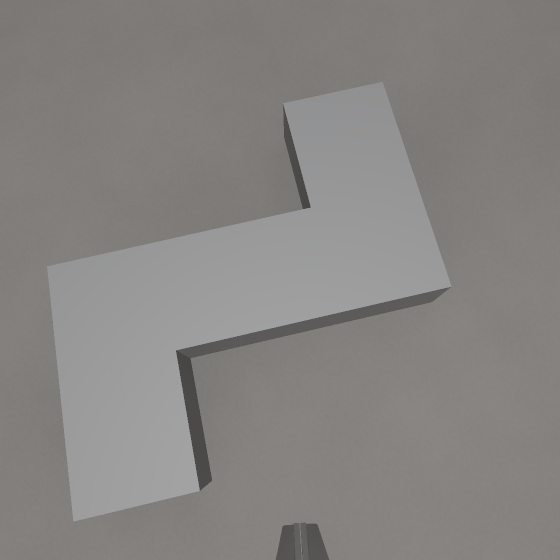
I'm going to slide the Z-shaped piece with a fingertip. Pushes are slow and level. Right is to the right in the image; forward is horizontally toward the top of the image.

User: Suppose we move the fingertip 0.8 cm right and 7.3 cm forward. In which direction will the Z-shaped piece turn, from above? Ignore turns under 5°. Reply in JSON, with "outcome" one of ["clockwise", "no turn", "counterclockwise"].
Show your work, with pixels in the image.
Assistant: The push goes from [300, 533] to [326, 234].
In the image, it goes mostly up.
The center of mass is at [248, 285].
The push's line passes right of the center of mass.
Pushing up, right of the center of mass, turns it counterclockwise.
Answer: {"outcome": "counterclockwise"}

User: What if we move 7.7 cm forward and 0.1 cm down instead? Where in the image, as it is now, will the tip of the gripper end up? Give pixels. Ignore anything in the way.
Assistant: [297, 224]
